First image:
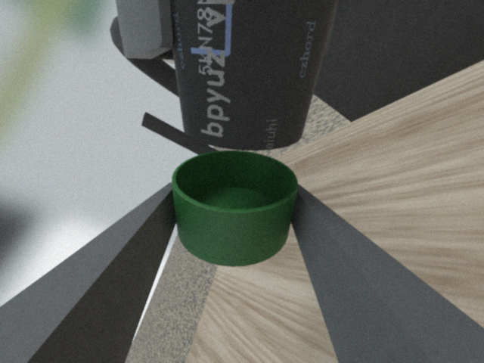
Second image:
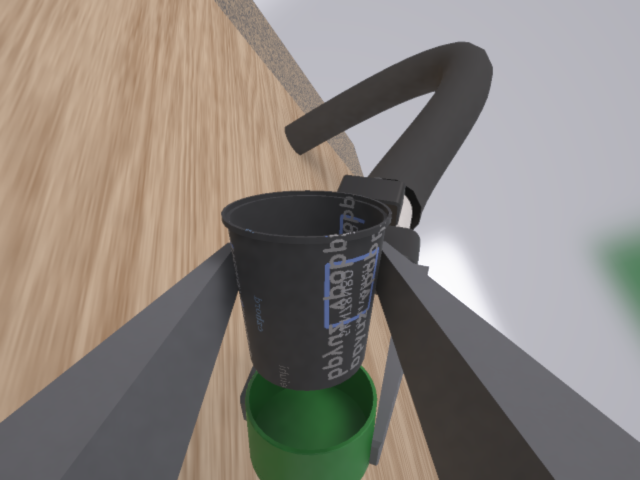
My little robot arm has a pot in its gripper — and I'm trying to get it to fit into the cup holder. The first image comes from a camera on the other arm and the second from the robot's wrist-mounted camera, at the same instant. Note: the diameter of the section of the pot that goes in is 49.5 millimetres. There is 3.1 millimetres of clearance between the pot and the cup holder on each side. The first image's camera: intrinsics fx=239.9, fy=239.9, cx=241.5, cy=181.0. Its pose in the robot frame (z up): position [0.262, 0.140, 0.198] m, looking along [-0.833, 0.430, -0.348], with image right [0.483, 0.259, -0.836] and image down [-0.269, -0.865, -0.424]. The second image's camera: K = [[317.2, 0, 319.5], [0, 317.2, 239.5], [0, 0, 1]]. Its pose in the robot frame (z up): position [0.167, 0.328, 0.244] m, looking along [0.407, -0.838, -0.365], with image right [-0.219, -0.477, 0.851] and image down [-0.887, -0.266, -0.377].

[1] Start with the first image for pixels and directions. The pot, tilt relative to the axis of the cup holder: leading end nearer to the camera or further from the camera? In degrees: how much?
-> 0.0°

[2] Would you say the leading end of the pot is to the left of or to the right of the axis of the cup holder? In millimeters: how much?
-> 2.3 mm right

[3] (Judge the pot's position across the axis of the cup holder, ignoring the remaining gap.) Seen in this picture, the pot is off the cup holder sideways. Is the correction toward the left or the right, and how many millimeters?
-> Toward the left, 2.3 mm

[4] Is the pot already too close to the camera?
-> Yes

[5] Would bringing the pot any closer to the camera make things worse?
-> Yes
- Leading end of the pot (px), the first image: [243, 127]
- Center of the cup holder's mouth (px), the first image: [235, 174]
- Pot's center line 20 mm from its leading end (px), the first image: [246, 76]
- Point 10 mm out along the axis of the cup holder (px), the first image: [236, 155]
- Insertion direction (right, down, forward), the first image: [-0.05, 0.86, 0.50]
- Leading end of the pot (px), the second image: [308, 345]
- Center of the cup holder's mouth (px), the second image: [311, 389]
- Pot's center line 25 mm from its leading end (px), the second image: [307, 294]
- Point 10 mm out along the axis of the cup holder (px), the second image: [311, 372]
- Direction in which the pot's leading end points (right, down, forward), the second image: [-0.01, 0.93, 0.36]
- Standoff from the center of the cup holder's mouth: 23.4 mm
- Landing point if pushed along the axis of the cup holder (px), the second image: [307, 386]
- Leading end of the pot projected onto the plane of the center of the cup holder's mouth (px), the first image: [240, 175]
